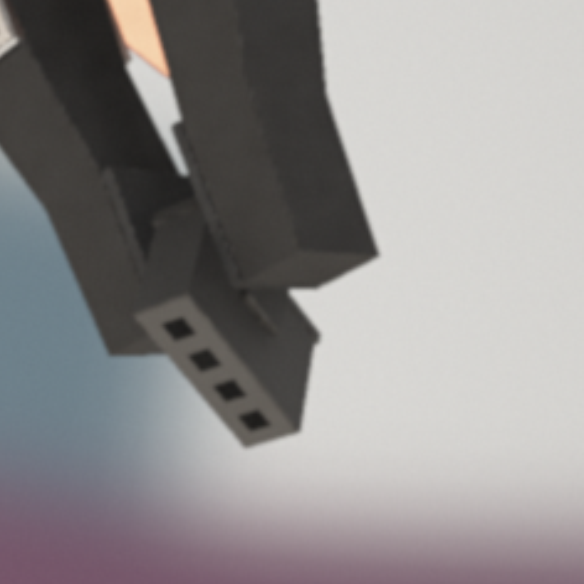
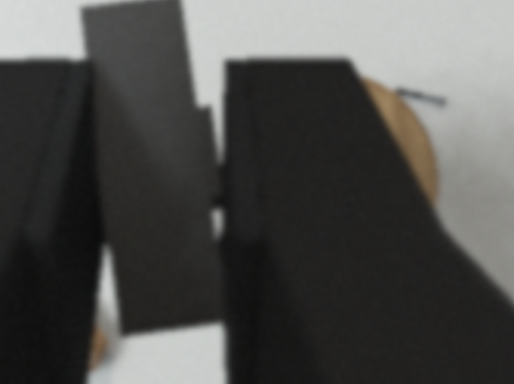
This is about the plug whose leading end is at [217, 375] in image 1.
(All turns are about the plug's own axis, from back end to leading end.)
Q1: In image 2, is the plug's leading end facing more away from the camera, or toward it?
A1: away
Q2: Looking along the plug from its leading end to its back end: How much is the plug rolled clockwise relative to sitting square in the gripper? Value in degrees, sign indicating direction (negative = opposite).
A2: 8
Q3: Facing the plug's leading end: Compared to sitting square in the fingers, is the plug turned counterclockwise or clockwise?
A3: clockwise
